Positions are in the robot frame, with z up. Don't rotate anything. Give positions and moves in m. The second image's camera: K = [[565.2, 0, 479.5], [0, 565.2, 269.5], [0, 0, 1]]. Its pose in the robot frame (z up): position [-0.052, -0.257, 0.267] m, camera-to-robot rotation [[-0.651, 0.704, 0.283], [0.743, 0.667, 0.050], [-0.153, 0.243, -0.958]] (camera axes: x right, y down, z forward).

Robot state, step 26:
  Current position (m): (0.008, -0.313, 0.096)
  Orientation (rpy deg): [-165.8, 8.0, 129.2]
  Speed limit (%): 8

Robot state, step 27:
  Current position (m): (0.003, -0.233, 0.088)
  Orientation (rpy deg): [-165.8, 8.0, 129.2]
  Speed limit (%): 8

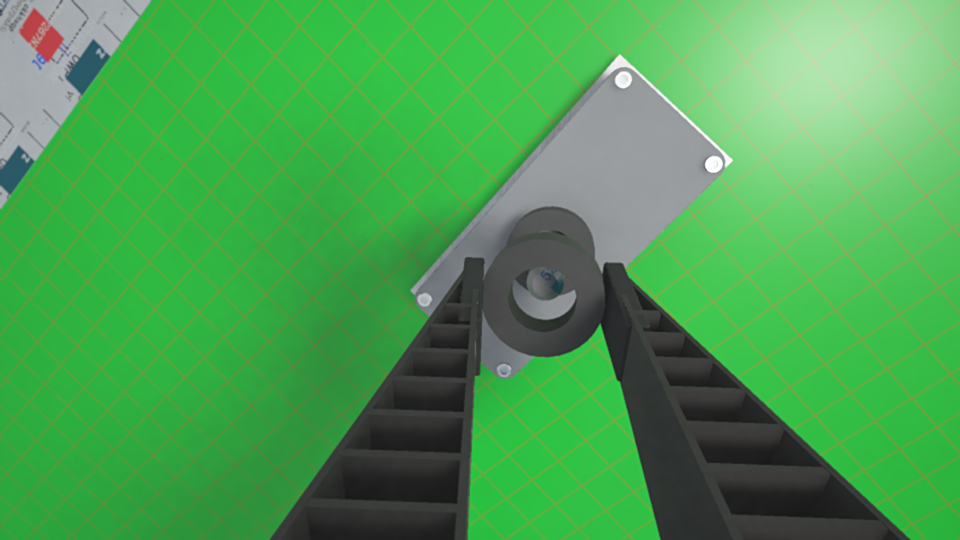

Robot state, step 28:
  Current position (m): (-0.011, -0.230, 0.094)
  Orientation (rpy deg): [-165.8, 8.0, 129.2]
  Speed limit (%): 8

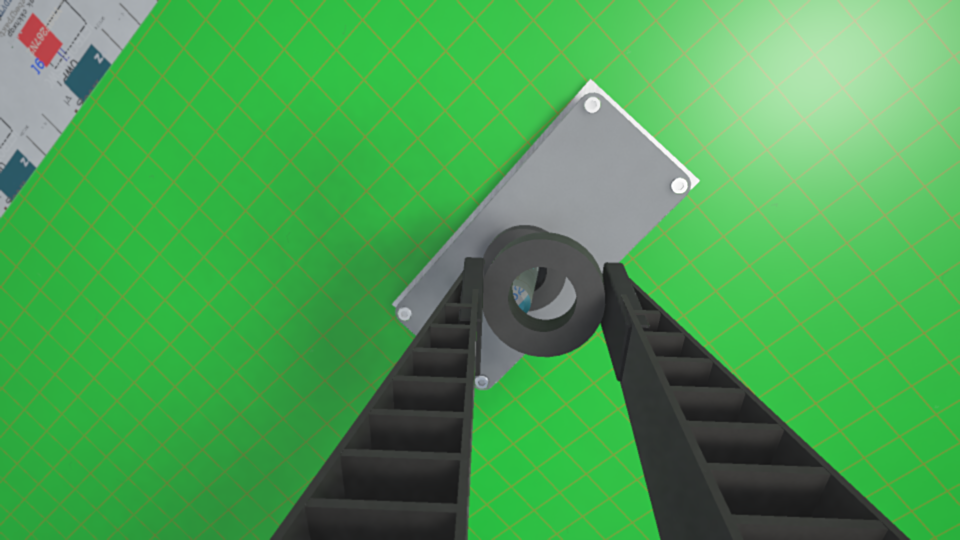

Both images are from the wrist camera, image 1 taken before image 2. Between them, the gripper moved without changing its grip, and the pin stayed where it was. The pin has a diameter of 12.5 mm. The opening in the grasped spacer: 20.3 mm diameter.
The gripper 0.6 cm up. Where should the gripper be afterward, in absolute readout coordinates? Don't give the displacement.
(-0.011, -0.230, 0.100)
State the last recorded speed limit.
8%
